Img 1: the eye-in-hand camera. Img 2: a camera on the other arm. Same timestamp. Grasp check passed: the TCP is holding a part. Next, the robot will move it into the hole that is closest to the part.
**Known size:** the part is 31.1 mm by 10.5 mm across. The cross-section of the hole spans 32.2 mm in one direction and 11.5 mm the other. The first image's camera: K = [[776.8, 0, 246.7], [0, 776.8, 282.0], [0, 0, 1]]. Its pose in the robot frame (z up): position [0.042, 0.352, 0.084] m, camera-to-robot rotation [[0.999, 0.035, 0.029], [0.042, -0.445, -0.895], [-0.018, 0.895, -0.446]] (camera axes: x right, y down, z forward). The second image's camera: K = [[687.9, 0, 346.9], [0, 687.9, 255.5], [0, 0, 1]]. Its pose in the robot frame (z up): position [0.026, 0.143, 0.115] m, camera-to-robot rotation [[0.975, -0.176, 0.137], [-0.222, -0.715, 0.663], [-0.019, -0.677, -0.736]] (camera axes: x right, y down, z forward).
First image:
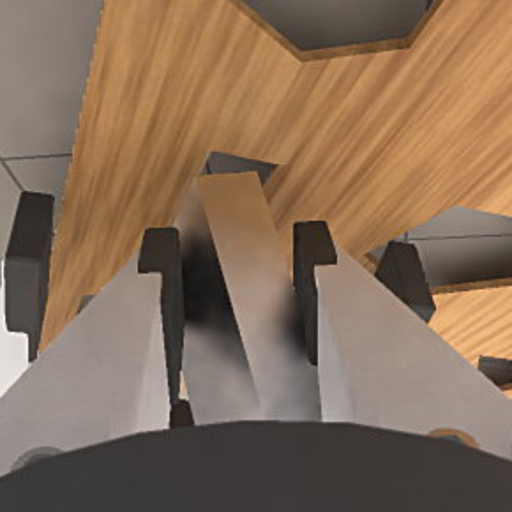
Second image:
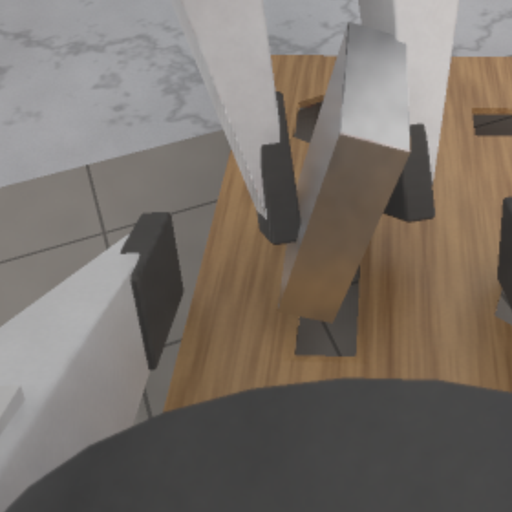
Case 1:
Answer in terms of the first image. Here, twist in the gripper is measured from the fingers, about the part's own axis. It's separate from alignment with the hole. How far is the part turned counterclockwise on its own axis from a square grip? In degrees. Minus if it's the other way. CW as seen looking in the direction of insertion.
-18.5
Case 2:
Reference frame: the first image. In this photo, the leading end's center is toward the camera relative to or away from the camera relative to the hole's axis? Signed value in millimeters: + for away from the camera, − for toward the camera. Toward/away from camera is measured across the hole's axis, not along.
-4.4
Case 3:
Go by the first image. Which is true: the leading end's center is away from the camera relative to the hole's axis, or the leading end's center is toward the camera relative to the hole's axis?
Toward
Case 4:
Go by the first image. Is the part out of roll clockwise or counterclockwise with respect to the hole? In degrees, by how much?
Counterclockwise, 0.5 deg
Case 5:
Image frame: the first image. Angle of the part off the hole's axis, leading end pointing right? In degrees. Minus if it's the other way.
-16.9
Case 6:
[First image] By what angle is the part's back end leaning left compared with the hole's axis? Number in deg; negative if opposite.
-16.9
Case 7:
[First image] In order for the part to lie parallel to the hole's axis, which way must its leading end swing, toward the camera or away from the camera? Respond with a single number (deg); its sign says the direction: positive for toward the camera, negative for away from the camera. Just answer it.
-3.7
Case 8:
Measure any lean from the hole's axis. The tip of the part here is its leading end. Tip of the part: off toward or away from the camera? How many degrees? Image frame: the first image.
Toward, 3.7°
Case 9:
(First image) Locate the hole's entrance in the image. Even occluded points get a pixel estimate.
[218, 211]
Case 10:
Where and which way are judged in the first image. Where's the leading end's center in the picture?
[201, 221]
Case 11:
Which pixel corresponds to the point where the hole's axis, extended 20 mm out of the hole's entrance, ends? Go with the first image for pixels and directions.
[214, 311]
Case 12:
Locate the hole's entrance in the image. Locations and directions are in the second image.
[330, 286]
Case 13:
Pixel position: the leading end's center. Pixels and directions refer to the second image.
[311, 256]
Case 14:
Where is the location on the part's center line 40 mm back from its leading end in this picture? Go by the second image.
[372, 92]
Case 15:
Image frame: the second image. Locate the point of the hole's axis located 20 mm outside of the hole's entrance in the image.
[326, 214]
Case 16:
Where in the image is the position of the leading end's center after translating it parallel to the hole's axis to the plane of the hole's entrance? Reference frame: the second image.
[312, 272]
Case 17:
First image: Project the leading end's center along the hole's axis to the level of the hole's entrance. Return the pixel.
[202, 197]
